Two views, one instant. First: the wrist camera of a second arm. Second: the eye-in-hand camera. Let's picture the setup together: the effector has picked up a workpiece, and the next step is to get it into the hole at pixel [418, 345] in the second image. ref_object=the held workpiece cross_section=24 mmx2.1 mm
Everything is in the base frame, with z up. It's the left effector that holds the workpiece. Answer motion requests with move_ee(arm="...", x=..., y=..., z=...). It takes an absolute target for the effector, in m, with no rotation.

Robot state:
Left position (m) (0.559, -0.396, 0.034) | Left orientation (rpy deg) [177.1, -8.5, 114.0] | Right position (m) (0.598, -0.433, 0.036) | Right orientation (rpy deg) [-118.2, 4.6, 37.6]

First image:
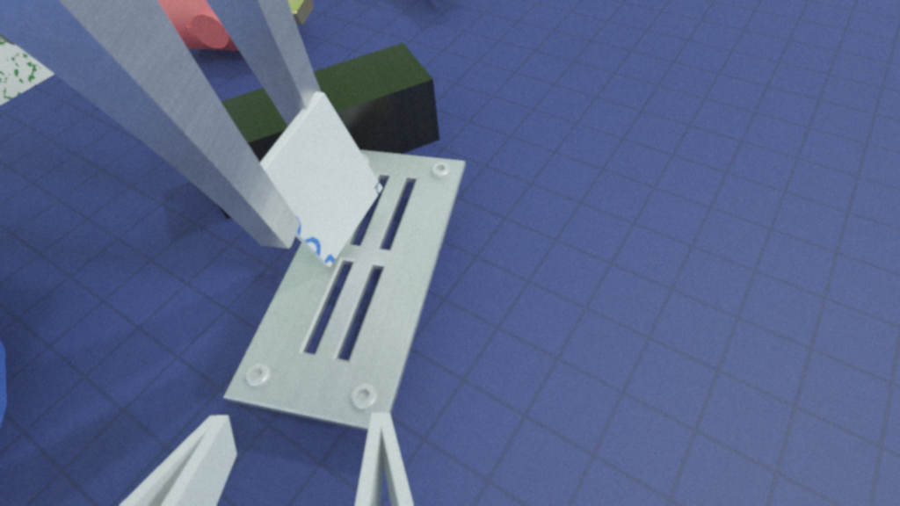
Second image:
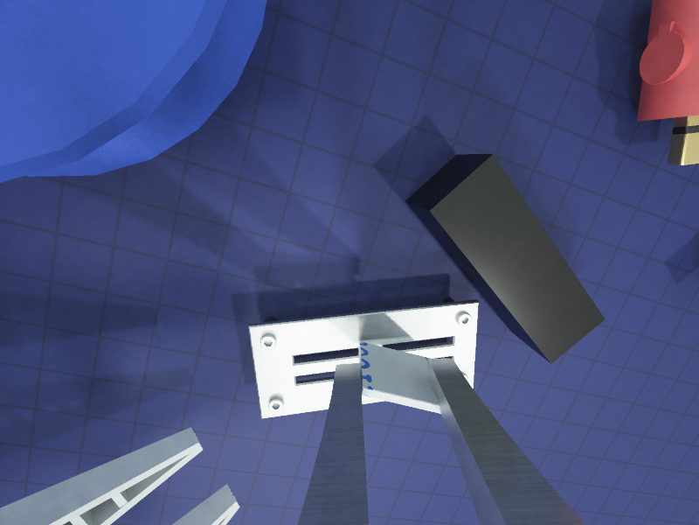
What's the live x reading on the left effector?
0.559
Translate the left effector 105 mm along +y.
move_ee(arm="left", x=0.559, y=-0.291, z=0.034)
